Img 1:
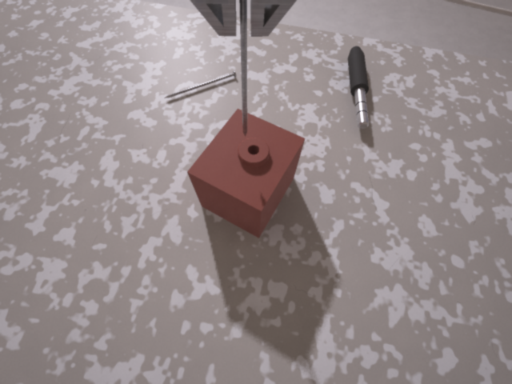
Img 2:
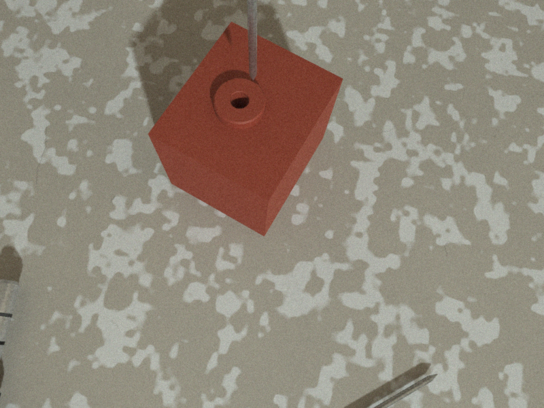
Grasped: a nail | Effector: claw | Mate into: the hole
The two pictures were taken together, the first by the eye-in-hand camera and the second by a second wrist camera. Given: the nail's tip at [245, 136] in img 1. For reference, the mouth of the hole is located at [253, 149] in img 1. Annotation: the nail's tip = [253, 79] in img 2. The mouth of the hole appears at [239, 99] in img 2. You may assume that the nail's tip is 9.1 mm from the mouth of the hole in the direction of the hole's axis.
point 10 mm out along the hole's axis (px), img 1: [253, 134]
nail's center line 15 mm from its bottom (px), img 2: [252, 40]
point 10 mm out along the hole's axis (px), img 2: [238, 77]
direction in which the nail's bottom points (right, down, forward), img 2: [-0.03, 0.27, 0.96]
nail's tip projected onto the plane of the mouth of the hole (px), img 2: [252, 100]
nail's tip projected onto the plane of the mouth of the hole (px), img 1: [245, 149]

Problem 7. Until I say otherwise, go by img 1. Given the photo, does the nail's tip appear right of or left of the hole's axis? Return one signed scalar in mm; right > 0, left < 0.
-3.4

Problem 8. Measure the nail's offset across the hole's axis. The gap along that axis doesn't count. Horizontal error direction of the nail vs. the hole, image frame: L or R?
L

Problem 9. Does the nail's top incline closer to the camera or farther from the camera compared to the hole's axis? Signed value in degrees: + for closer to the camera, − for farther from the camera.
-2

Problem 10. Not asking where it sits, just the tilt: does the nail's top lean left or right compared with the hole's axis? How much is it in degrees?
1 degree right

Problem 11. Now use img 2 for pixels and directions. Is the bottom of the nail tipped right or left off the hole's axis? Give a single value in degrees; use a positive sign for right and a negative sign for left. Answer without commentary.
1

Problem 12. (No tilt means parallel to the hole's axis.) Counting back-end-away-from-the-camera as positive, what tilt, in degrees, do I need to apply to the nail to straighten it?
2 degrees

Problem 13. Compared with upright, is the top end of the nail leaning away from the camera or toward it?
toward
